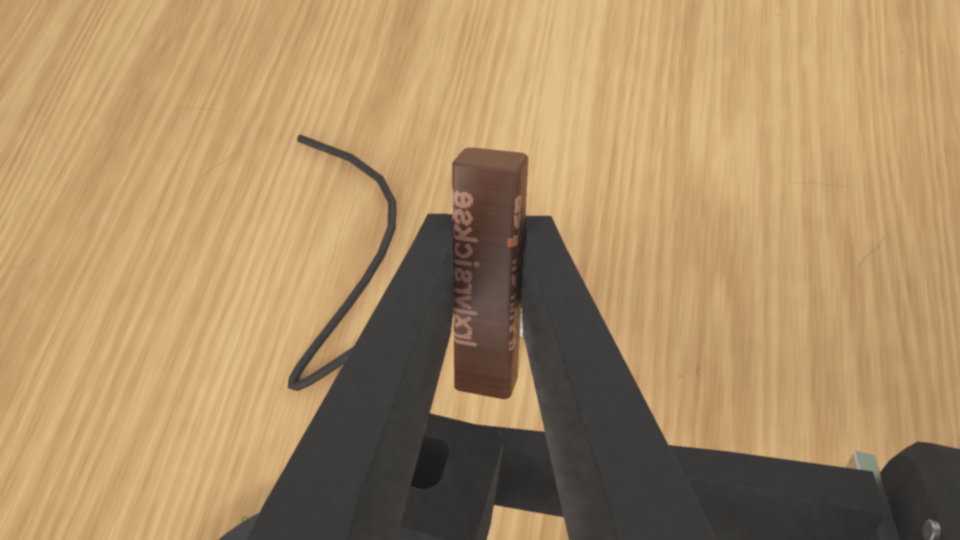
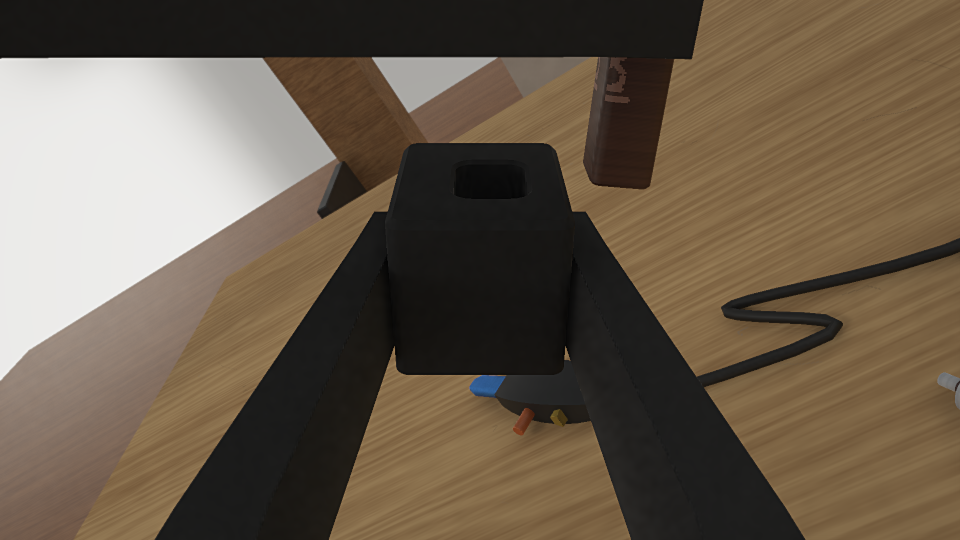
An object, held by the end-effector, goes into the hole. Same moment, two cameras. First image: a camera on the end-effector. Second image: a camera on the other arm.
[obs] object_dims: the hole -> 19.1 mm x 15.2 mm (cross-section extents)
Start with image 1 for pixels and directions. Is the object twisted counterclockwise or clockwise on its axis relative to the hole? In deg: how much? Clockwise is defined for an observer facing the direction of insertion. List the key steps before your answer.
Across its tip, its midline runs from (460, 378) to (512, 388)
Matched to the hole, that would run from (460, 378) to (512, 387)
So it's rolled about 2° clockwise
=> Clockwise, 2°
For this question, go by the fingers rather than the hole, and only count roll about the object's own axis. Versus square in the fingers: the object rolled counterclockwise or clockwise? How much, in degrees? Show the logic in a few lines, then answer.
Across its tip, its midline runs from (460, 378) to (512, 388)
Square in the fingers, that would run from (459, 382) to (513, 383)
So it's rolled about 14° clockwise
=> Clockwise, 14°
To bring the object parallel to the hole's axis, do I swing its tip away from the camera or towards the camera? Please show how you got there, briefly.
If it were straight, the object would be seen about 46° from end-on
It's seen about 51° from end-on
Its rear end leans 51 - 46 = 5° away from the camera, so its tip points towards the camera
=> Away
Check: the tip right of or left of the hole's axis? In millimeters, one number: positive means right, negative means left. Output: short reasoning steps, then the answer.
Tip at (486, 383), hole at (406, 454)
Gap along the axis ≈ 6.1 mm
Pushed straight in, it lands at (484, 400)
Its miss has a component of 73.0 px right
Scale that way ≈ 4.03 px/mm
Offset = 73.0 / 4.03 = 18.1 mm
=> 18.1
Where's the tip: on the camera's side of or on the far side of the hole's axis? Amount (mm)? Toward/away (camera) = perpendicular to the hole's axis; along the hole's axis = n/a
Far side, 19.6 mm
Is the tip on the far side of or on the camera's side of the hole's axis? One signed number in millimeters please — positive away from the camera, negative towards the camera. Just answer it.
19.6
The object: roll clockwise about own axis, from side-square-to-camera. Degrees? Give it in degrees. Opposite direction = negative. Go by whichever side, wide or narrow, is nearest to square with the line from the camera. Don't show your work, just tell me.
14
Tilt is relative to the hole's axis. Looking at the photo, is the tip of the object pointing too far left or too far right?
It's pointing too far right.
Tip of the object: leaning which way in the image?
Right
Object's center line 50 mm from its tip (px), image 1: (489, 203)
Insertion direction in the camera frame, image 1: [-0.08, 0.82, 0.57]
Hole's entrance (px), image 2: (490, 178)
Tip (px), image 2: (614, 176)
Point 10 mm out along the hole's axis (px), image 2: (490, 132)
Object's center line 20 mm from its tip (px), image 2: (632, 66)
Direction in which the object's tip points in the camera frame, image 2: [-0.08, 0.90, 0.43]
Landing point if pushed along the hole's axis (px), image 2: (611, 205)
